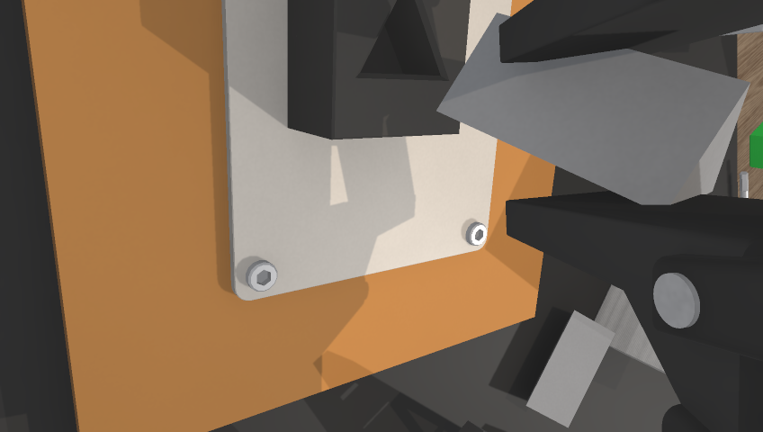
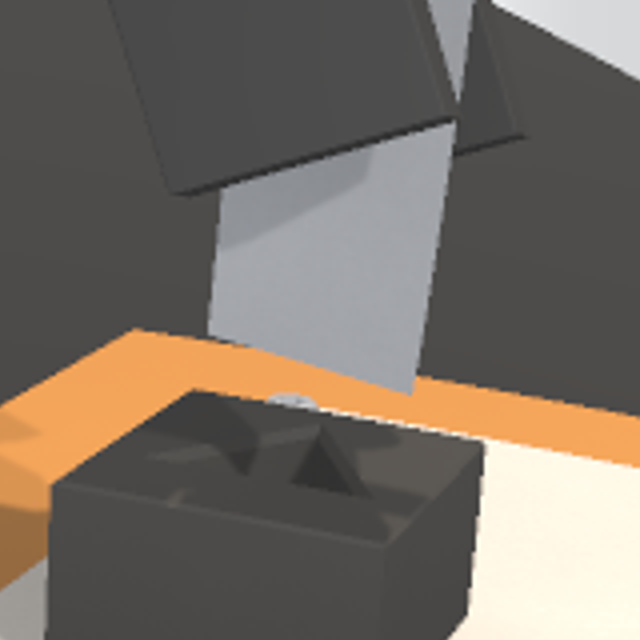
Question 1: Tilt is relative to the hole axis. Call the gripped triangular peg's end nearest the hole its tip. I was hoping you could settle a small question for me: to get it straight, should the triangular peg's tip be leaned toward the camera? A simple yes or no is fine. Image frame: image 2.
Yes
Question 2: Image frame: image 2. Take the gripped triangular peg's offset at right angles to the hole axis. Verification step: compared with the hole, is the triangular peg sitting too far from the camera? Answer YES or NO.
NO
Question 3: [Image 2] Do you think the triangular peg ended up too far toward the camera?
Yes
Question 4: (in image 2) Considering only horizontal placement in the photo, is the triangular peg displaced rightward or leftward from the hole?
It's displaced rightward.
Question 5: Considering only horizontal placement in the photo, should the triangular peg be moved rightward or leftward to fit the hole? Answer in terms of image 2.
It should be moved leftward.
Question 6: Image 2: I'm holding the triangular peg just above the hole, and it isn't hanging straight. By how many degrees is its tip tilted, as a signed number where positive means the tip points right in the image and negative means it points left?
-4°
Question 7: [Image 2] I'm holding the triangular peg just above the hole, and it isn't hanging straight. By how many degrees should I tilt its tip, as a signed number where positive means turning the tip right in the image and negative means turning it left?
4°
